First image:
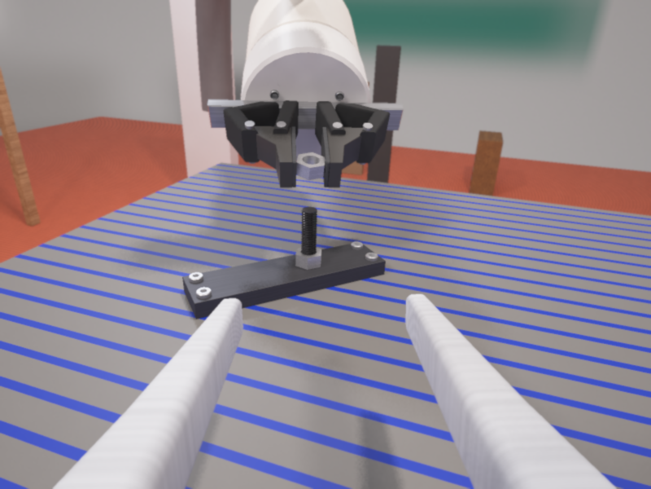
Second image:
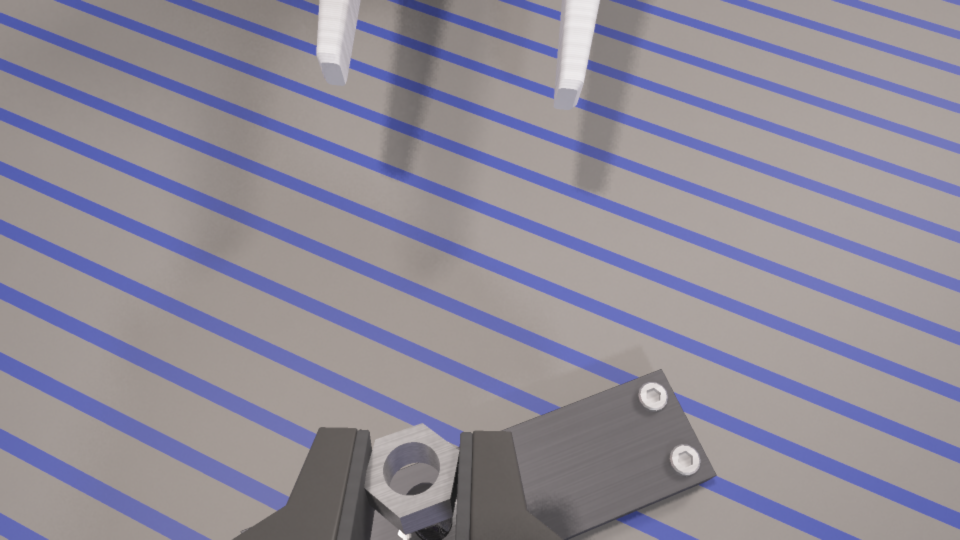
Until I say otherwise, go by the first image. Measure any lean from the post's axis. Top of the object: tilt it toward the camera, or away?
Away
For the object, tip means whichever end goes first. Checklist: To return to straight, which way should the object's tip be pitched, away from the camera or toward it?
The tip should be pitched 15° toward the camera.
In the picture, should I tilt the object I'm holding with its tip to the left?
No
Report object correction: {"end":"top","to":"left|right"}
{"end":"top","to":"left"}
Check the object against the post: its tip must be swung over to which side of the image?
Right
